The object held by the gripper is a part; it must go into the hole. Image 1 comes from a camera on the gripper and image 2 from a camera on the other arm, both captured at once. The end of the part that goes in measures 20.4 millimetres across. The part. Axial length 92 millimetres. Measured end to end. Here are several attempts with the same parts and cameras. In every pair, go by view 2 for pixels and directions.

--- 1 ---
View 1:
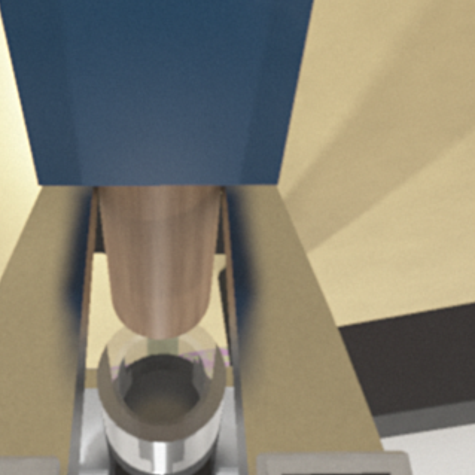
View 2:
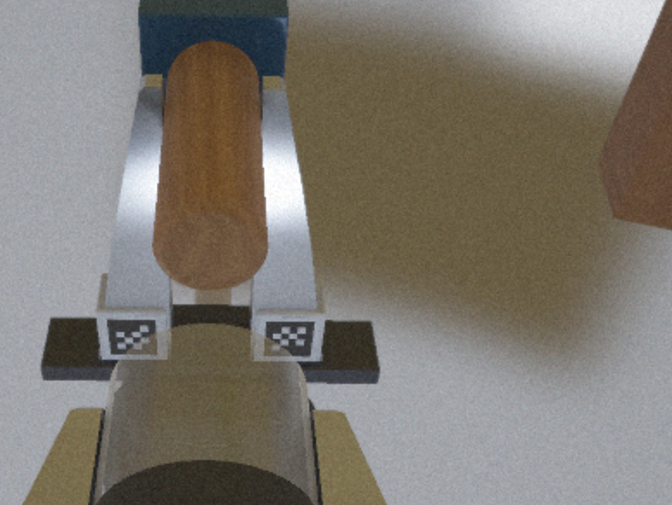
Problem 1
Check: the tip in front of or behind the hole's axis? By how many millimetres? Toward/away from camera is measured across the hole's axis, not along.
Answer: in front, 5 mm
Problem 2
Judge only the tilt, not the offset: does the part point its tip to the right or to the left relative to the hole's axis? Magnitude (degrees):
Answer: 0°

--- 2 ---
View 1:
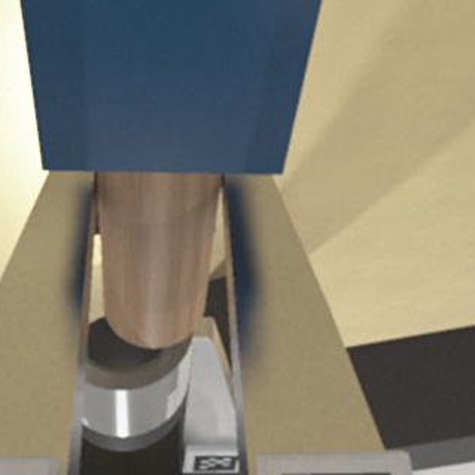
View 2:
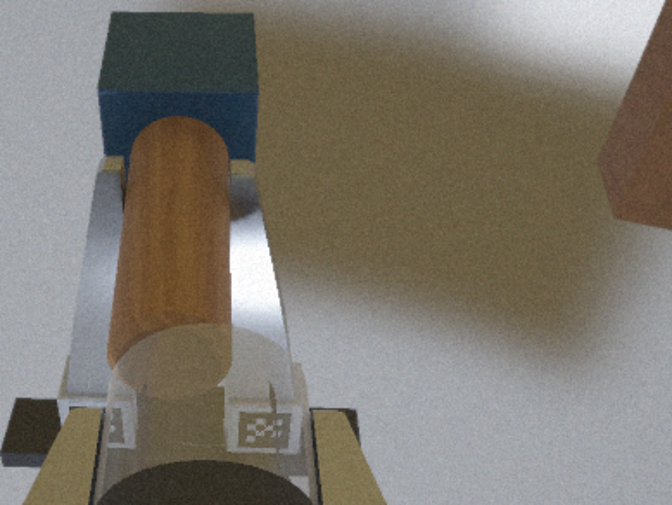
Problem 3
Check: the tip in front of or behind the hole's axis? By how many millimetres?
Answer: behind, 1 mm
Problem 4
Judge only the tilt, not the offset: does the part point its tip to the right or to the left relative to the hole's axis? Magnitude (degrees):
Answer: 0°

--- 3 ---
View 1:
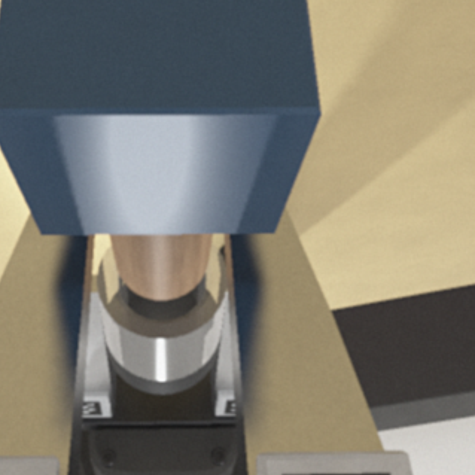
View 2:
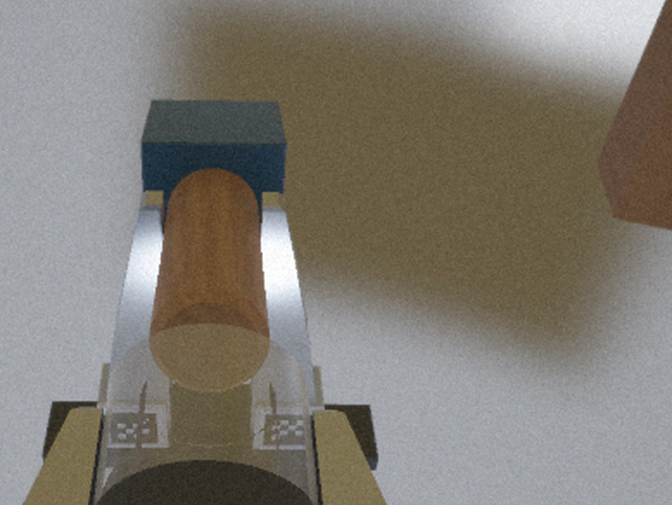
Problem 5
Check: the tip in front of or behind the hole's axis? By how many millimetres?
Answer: behind, 2 mm
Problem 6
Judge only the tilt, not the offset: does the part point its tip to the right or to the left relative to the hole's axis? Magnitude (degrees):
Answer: 0°

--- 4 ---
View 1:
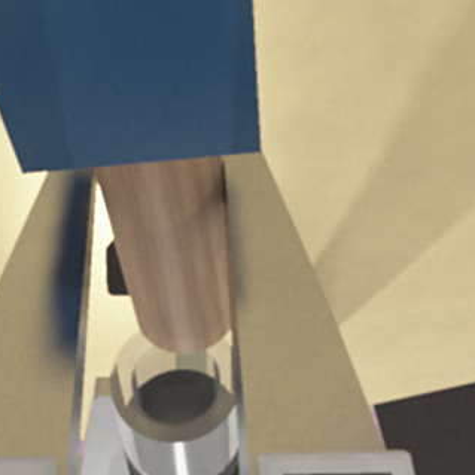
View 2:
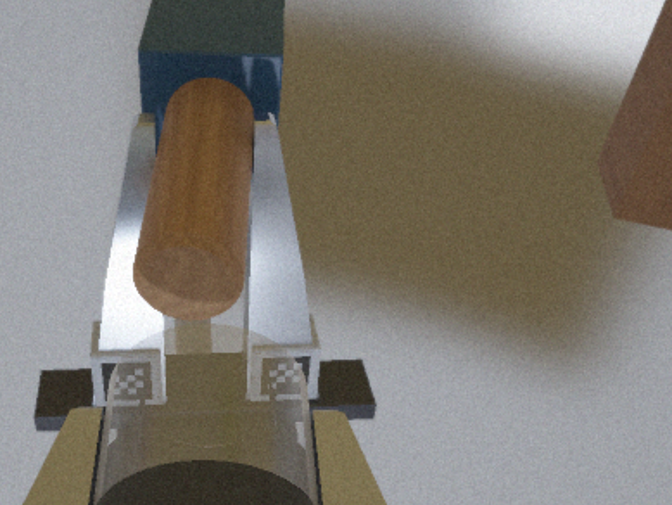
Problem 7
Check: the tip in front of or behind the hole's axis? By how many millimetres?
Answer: behind, 2 mm
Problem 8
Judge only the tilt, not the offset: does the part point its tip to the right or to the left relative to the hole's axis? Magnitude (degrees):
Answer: left, 3°

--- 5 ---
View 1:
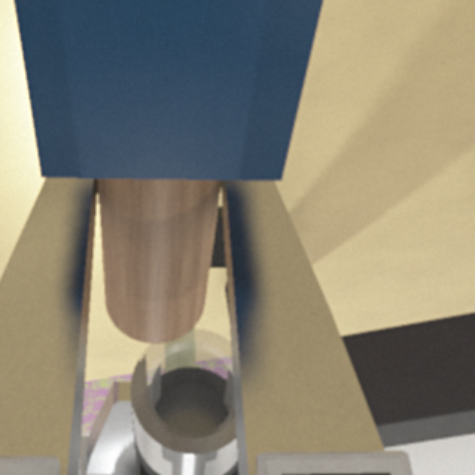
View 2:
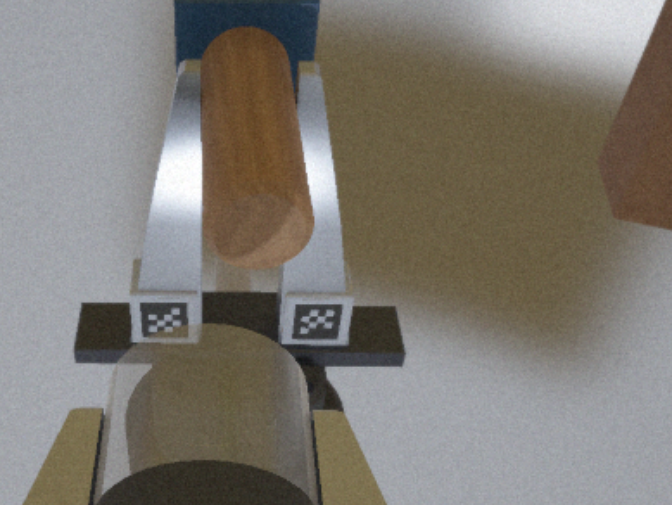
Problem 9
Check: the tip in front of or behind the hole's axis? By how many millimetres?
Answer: in front, 3 mm
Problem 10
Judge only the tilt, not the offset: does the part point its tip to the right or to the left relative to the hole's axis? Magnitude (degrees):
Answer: right, 2°
